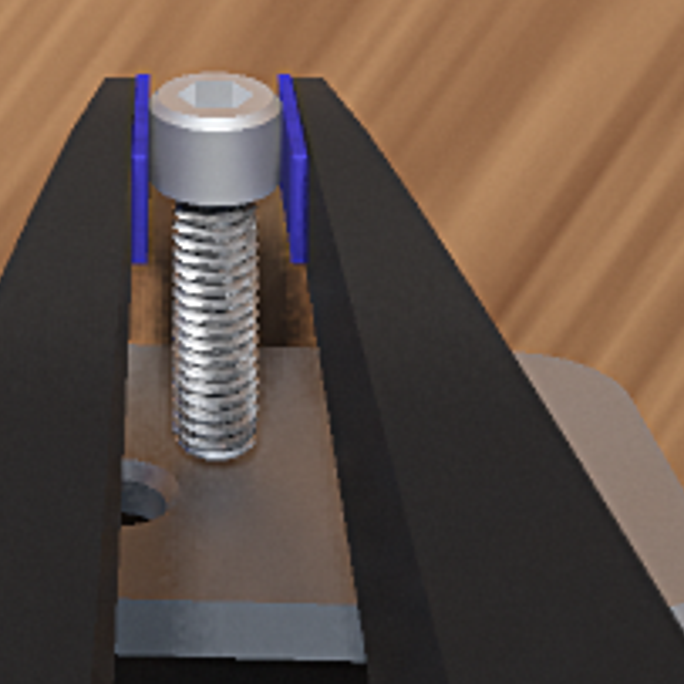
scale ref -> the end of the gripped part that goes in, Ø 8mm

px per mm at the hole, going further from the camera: 5.8
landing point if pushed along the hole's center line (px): (215, 462)
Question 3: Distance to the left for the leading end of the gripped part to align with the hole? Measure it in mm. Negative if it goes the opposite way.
9
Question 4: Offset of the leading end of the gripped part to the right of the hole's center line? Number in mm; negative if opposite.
9
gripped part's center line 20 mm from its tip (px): (215, 220)
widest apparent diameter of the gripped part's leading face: 82 px
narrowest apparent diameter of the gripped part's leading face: 51 px
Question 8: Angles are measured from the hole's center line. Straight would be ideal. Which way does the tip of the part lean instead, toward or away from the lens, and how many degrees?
Away from the lens, 8.0°
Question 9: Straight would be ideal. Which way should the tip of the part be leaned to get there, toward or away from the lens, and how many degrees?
Toward the lens, 8.0°
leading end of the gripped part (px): (215, 435)
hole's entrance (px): (115, 491)
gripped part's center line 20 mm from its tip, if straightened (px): (214, 208)
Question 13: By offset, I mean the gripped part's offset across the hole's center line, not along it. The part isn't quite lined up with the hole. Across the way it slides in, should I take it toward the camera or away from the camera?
toward
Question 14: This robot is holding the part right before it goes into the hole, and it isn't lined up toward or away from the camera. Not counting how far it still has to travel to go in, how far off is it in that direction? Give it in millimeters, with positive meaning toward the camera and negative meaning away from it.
-5 mm
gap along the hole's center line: 2 mm
